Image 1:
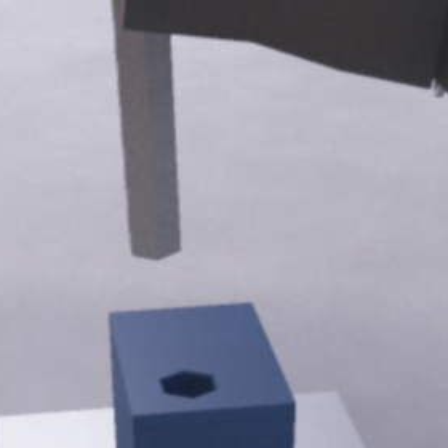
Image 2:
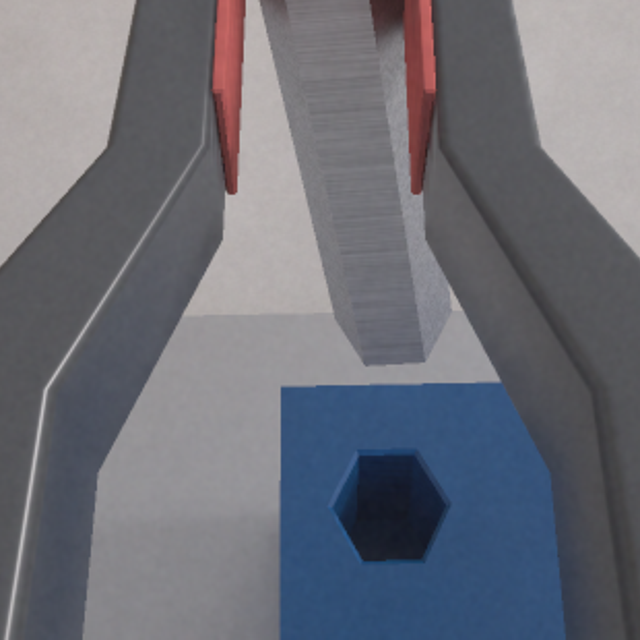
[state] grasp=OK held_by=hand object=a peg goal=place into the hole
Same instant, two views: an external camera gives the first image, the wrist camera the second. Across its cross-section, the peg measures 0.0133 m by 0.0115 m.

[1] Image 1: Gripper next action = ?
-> Swing the peg's top 7 deg farther from the camera, pivoting on its tip. Shift the peg 7 mm right and 1 mm farther from the camera. Then slide it straight in.
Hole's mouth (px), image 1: (188, 384)
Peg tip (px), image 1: (155, 248)
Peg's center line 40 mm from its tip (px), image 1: (144, 78)
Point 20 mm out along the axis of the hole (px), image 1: (187, 308)
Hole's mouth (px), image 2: (389, 504)
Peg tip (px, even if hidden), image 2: (393, 319)
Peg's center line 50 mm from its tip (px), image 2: (342, 31)
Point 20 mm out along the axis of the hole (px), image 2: (395, 441)
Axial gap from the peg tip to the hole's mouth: 35 mm
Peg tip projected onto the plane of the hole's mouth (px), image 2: (384, 445)
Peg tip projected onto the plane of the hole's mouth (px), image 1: (159, 386)
